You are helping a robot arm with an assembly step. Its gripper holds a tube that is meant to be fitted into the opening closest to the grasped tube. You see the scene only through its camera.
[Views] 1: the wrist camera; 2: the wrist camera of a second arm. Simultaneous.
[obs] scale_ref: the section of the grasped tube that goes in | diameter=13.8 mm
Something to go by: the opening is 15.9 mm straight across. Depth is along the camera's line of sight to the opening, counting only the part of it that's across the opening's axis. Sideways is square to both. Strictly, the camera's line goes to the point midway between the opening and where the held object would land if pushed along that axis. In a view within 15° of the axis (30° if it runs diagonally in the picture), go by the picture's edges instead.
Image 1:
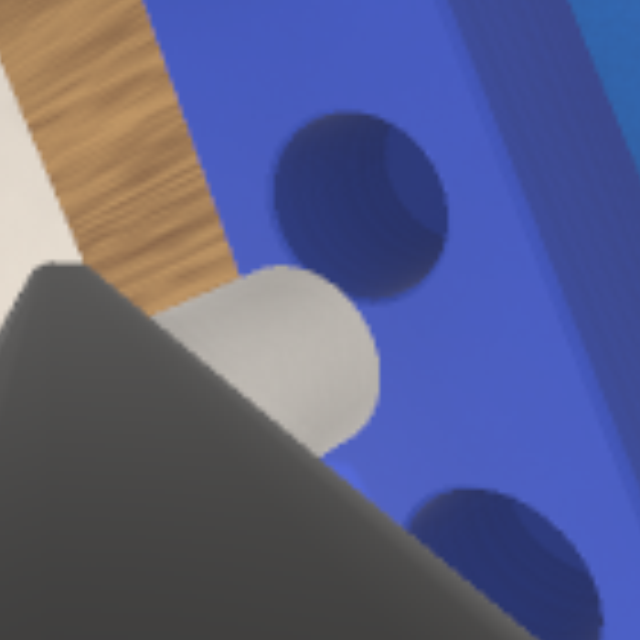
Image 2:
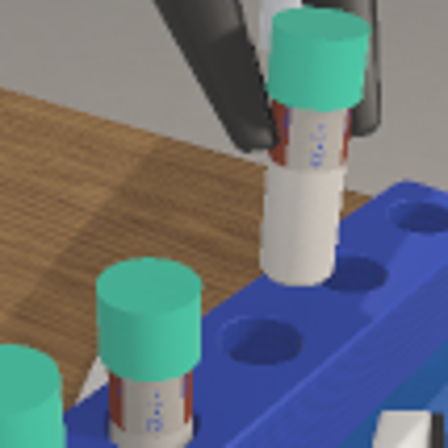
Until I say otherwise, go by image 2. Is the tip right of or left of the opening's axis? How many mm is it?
Right, 5.9 mm

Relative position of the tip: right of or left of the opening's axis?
Right

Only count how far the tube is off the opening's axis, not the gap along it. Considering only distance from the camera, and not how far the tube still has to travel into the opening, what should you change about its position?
Move it closer to the camera

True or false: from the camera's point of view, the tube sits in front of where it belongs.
False

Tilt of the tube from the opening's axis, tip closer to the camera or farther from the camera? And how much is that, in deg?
Farther, 1 degree
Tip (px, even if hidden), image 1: (304, 351)
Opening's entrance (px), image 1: (353, 206)
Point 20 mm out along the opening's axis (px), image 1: (219, 261)
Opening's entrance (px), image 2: (260, 339)
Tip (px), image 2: (296, 269)
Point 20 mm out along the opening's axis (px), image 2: (265, 247)
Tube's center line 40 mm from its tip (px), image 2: (316, 71)
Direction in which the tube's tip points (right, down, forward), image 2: [-0.14, 0.88, 0.45]
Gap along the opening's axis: 11.9 mm
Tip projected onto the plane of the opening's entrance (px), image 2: (292, 321)
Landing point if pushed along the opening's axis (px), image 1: (377, 310)

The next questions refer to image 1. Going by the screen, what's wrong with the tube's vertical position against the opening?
It's low

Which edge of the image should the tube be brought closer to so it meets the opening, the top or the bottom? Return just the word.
top
